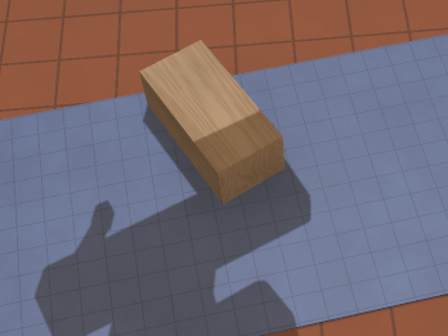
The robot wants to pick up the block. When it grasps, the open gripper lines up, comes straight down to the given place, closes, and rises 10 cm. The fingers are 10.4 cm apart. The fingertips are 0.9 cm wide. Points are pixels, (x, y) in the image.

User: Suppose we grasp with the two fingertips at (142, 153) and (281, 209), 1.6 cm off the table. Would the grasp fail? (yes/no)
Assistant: yes
